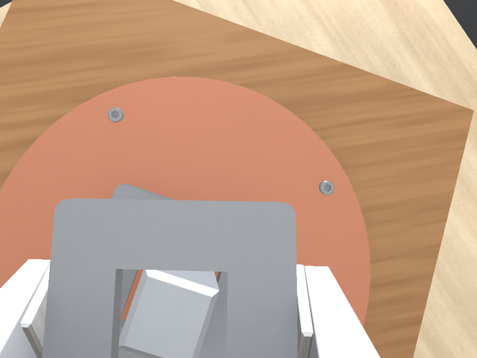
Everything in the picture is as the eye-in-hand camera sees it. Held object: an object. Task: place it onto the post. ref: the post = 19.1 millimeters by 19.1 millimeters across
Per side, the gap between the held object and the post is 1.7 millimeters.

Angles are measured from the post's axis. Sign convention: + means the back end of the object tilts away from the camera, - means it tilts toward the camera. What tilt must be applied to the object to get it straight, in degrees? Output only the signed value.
+2
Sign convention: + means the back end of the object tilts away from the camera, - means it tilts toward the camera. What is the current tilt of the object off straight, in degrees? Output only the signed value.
-2
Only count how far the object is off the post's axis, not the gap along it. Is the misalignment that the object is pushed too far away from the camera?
No
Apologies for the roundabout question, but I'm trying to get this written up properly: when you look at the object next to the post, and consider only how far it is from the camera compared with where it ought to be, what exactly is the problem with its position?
It's too close to the camera
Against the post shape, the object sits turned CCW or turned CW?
CCW
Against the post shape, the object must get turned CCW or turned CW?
CW
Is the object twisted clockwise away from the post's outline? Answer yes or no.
No
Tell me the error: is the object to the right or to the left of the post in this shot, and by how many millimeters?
To the right, 1.2 millimeters
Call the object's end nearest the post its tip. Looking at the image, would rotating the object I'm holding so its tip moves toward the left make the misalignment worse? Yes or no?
No
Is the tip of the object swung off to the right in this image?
Yes.
